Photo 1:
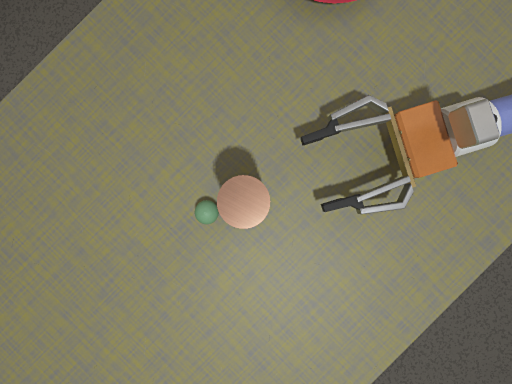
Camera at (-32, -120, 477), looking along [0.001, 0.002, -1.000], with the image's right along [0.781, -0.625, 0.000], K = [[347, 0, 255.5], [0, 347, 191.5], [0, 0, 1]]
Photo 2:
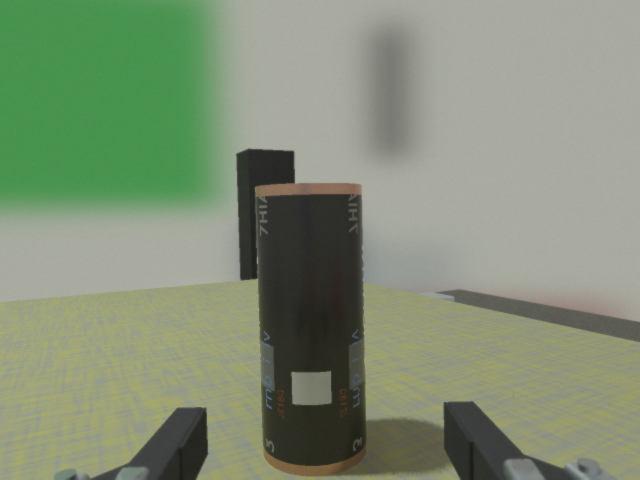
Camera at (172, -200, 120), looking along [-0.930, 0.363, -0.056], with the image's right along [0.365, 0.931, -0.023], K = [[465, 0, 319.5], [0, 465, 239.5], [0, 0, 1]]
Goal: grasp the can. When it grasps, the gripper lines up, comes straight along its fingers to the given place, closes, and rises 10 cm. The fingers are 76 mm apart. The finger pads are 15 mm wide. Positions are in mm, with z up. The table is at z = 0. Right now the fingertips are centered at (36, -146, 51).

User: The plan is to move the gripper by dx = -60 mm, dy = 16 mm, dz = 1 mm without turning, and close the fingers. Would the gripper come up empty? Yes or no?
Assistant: Yes

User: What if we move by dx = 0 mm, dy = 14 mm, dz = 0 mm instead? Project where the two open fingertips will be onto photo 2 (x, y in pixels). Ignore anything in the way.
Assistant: (249, 422) and (478, 417)
